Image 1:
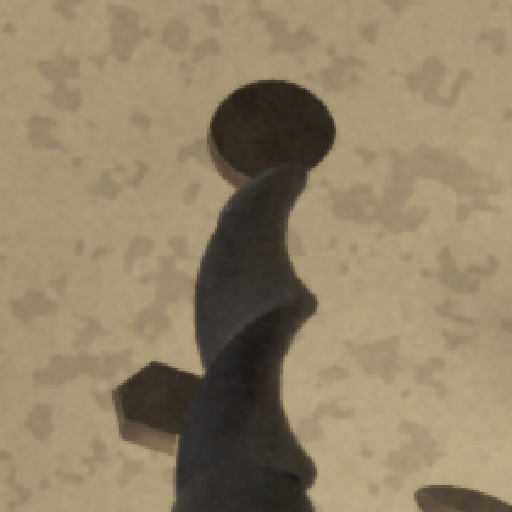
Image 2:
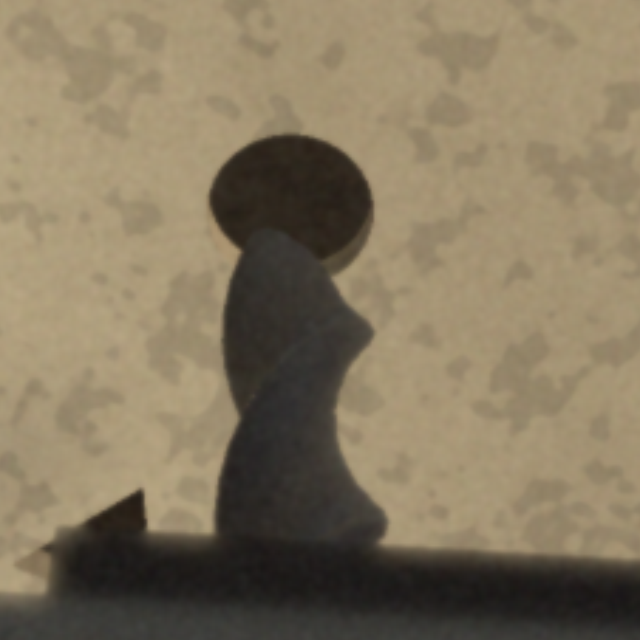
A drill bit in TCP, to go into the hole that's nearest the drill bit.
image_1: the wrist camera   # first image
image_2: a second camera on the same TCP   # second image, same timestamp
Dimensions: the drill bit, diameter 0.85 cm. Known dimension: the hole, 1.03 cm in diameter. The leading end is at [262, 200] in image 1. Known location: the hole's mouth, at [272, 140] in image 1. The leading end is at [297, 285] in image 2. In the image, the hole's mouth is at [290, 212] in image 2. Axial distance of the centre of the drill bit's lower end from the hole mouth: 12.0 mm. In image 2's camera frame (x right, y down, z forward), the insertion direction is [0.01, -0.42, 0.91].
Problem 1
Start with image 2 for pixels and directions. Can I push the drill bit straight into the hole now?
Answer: Yes. It's lined up and straight, so guide it straight in.
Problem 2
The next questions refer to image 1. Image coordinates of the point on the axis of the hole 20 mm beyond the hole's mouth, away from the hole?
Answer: [266, 255]
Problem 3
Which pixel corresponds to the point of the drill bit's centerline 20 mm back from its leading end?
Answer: [254, 329]
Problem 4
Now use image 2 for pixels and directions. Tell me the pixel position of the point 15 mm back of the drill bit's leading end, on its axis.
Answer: [299, 403]
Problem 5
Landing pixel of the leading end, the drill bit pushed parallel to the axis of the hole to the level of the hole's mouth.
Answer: [297, 205]
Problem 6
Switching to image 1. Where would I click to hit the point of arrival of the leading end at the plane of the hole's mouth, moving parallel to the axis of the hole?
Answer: [266, 135]
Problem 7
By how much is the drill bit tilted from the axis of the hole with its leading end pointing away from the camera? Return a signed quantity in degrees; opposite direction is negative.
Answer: 1
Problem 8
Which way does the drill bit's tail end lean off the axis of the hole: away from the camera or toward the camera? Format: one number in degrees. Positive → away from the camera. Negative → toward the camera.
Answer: -1
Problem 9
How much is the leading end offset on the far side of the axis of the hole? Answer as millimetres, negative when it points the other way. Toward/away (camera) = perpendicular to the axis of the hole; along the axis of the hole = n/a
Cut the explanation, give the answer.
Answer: -0.4
